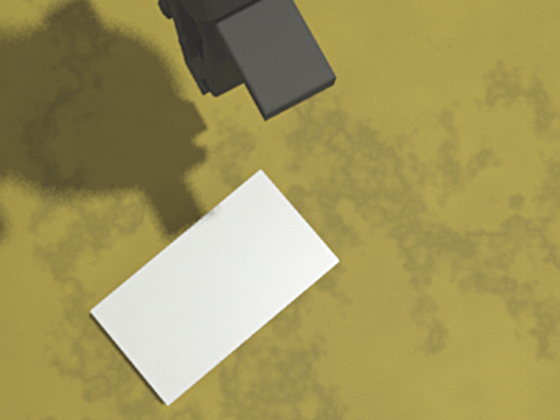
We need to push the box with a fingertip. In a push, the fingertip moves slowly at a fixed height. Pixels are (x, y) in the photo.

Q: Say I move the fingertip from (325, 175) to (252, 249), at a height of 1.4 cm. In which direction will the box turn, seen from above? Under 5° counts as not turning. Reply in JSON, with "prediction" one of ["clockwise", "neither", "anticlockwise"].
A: {"prediction": "neither"}
